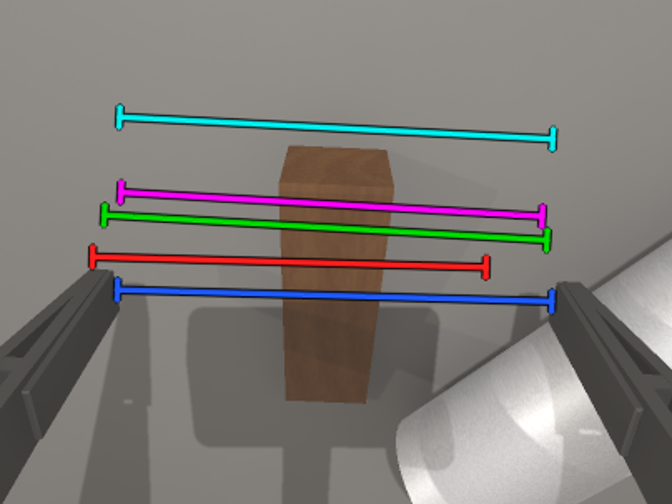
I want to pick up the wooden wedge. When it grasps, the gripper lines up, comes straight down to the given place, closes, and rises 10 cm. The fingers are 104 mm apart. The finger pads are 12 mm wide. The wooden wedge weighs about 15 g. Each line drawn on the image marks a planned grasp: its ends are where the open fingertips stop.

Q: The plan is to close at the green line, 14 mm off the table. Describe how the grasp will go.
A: It's held firmly, and lifts cleanly.
